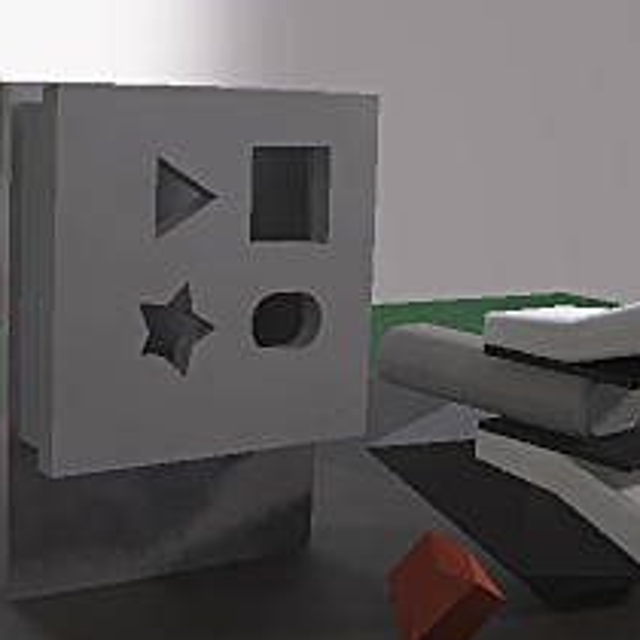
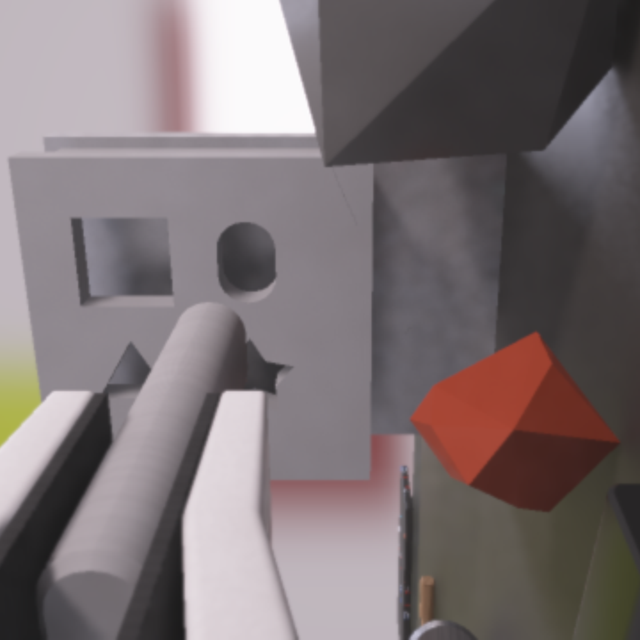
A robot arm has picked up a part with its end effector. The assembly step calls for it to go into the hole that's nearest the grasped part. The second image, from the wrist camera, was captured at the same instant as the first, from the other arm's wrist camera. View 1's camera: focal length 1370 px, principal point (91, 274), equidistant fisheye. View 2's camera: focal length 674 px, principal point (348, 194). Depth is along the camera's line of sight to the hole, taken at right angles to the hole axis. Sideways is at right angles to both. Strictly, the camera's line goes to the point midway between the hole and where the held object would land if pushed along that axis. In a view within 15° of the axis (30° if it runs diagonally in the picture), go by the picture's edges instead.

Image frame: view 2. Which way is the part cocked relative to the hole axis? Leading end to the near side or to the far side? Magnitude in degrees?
0 degrees
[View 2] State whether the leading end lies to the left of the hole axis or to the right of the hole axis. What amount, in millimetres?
Right, 0.2 mm
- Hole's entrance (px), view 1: (286, 321)
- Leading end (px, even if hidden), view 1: (405, 352)
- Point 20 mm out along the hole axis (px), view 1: (342, 335)
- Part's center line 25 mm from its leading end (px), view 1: (492, 374)
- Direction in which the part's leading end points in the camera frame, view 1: [-0.47, -0.12, 0.87]
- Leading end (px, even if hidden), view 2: (213, 348)
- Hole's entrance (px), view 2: (246, 263)
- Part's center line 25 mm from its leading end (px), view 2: (178, 437)
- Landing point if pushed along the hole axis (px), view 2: (247, 262)
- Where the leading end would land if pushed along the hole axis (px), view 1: (286, 322)
